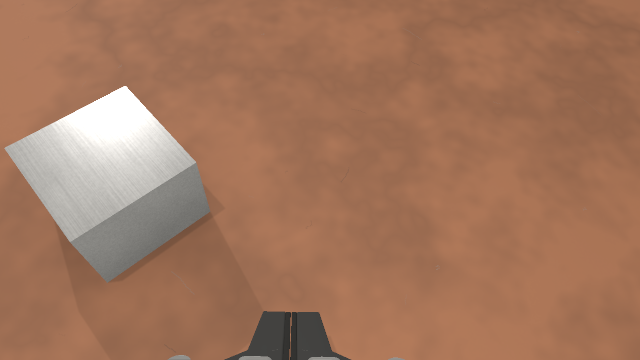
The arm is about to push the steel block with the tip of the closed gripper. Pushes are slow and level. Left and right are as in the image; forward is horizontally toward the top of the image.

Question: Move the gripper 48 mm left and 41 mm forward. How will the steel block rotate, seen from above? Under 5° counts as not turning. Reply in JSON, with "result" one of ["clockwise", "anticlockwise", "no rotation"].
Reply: {"result": "no rotation"}
